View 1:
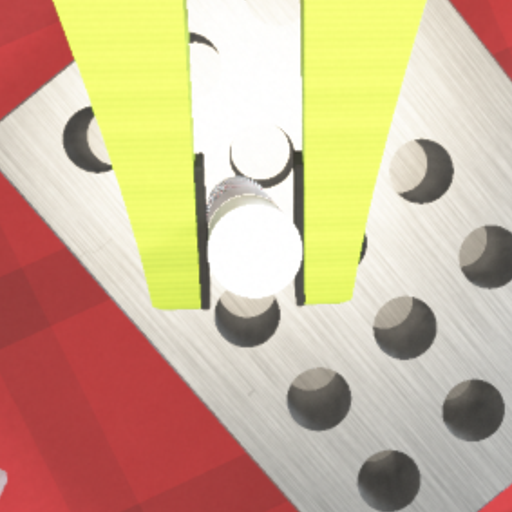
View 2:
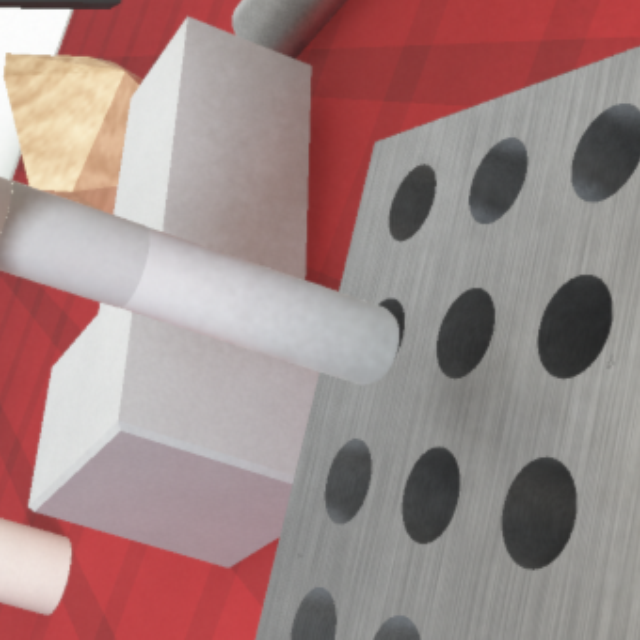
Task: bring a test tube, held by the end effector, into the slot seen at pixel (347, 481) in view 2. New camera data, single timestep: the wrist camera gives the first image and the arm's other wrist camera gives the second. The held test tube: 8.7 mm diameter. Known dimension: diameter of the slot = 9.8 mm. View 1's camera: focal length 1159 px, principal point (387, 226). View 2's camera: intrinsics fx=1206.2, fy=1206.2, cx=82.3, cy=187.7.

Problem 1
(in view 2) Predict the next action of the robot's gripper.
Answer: Move the test tube 1.49 cm toward the bottom of the picture and 0.78 cm to the far side. Then slide it straight in.
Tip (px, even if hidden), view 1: (237, 205)
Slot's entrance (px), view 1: (247, 315)
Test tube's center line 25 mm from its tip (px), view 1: (243, 220)
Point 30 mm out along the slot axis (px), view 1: (247, 356)
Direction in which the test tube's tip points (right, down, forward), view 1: [-0.16, -0.09, 0.98]
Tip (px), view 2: (377, 347)
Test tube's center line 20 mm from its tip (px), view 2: (212, 293)
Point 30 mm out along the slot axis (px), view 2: (105, 404)
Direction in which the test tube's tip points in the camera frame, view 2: [0.91, 0.31, 0.25]
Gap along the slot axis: 0.53 cm
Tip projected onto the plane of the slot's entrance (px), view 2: (420, 362)
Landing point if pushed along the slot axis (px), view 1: (237, 203)
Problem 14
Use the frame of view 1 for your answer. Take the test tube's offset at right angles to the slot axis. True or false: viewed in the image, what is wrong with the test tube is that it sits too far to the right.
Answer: False
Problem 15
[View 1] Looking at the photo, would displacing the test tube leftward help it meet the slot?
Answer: No
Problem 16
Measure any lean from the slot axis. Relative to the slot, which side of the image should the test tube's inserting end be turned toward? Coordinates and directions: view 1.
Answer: Right
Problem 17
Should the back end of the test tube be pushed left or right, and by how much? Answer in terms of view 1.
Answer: Left, 2°
